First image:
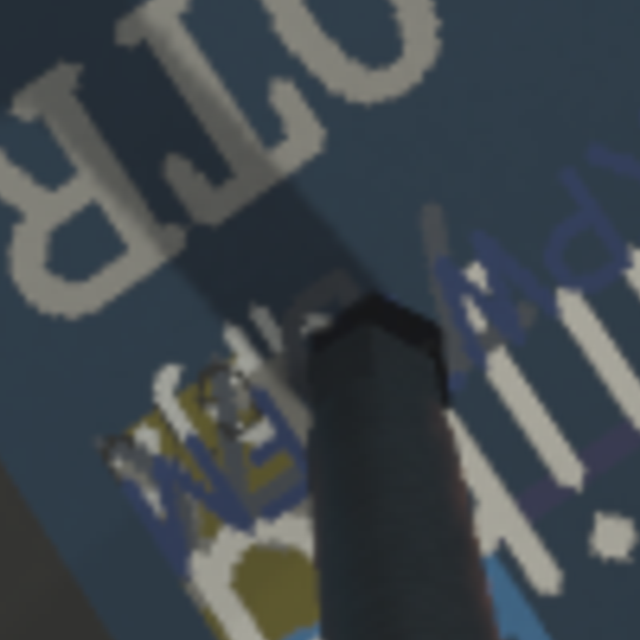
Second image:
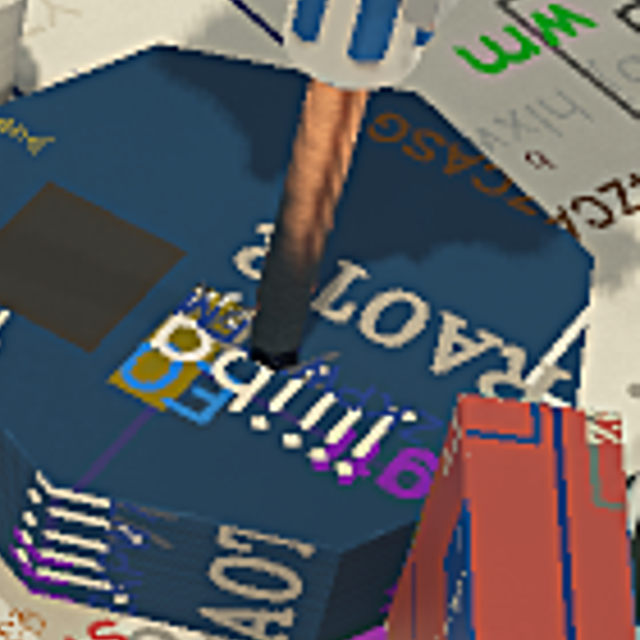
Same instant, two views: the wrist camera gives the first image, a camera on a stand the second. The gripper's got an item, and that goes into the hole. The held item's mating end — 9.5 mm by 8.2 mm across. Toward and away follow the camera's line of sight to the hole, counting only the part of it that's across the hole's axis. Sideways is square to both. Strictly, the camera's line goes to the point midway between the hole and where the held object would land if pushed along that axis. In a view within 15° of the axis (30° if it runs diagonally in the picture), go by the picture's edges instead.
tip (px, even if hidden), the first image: (372, 394)
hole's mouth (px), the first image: (380, 370)
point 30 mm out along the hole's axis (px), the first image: (413, 571)
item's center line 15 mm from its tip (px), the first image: (387, 490)
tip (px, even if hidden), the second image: (273, 338)
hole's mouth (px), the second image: (274, 351)
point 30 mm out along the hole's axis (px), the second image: (305, 233)
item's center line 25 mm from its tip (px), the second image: (298, 240)
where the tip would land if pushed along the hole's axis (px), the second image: (270, 349)
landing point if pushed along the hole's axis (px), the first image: (369, 378)
